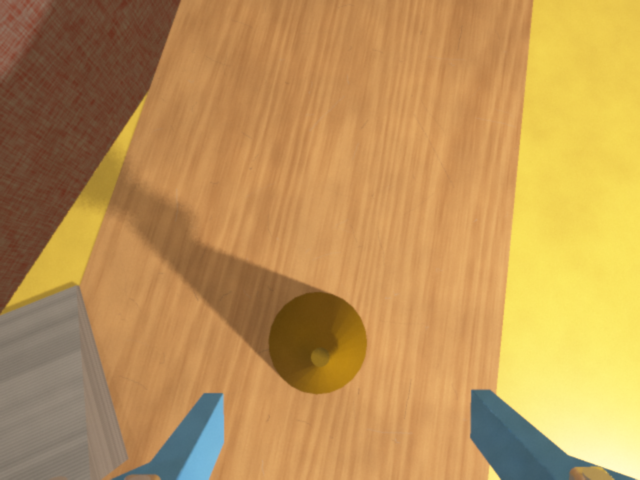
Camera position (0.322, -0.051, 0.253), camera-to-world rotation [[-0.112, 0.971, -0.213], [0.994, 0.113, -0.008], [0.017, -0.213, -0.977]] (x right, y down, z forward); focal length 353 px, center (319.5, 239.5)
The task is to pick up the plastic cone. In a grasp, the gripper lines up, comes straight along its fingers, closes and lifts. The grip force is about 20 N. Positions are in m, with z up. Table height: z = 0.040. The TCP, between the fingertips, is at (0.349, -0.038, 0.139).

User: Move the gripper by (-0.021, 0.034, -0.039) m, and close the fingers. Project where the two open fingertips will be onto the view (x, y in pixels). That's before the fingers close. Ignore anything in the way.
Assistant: (335, 346) and (511, 344)

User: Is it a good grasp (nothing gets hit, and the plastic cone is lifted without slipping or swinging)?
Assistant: No.
